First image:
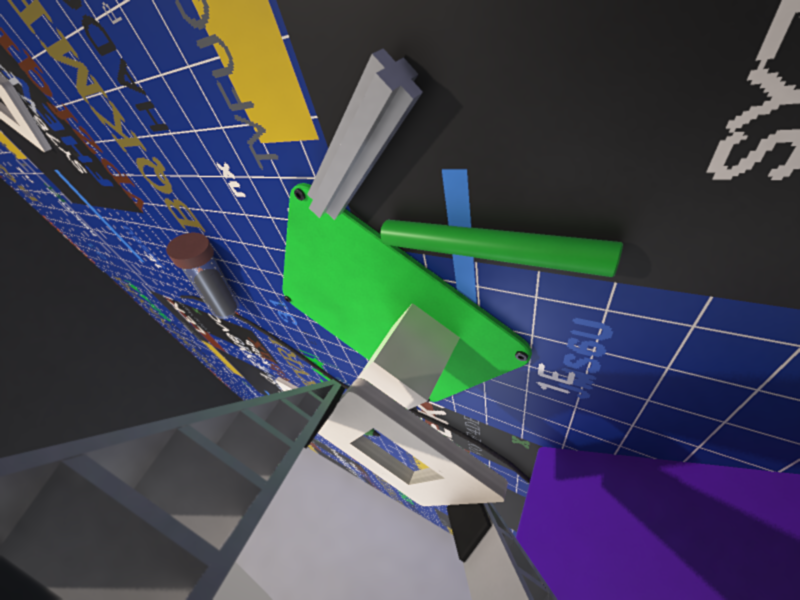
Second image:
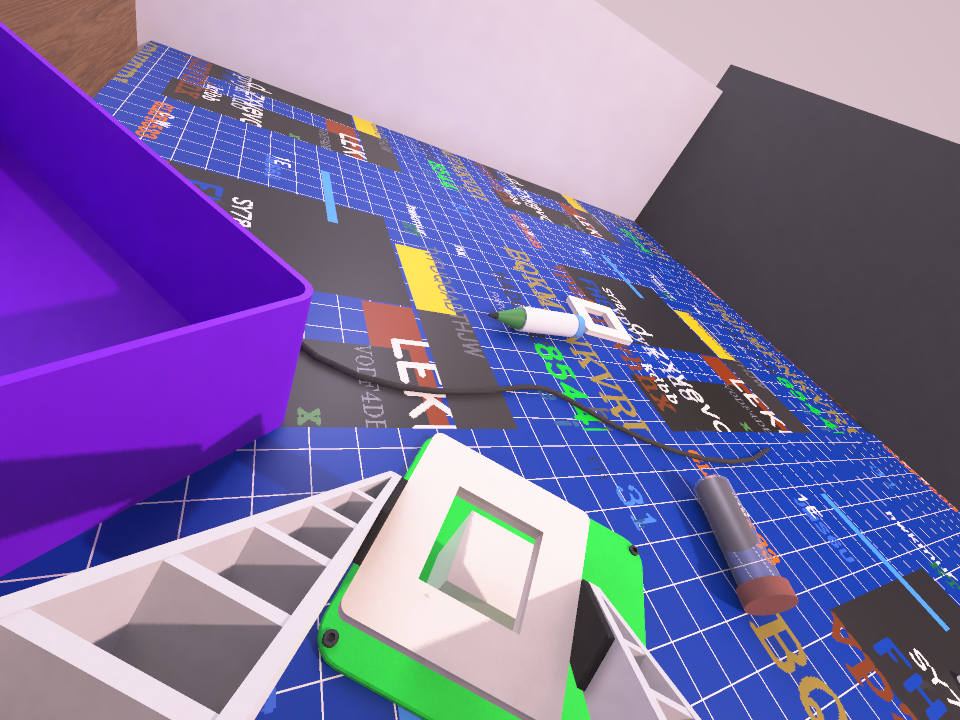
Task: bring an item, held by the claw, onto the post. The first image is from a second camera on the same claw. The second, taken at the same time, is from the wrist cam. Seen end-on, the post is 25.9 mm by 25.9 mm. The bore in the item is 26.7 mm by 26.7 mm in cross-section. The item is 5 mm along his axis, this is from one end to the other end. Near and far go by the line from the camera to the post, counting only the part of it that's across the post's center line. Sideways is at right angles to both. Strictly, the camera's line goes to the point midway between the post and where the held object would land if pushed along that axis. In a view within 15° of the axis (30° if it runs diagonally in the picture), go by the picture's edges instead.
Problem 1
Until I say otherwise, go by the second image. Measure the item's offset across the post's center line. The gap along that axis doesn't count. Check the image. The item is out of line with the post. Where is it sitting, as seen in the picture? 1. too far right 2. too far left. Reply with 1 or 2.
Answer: 2
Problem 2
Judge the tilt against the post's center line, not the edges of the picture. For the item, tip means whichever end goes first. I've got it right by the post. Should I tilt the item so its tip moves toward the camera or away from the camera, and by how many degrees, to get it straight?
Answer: Tip toward the camera, 6°
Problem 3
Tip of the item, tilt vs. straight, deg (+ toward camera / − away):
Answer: -6°
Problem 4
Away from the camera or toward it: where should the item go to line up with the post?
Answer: Away from it
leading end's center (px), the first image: (399, 445)
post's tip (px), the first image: (389, 388)
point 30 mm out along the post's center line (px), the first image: (349, 455)
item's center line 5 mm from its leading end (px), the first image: (393, 458)
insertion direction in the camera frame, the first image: [0.49, -0.68, 0.55]
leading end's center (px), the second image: (479, 560)
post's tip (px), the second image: (495, 562)
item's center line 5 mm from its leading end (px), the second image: (486, 553)
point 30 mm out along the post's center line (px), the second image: (541, 515)
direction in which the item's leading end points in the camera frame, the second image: [-0.36, 0.66, 0.66]
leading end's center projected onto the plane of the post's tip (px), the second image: (451, 591)
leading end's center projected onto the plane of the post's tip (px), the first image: (424, 396)
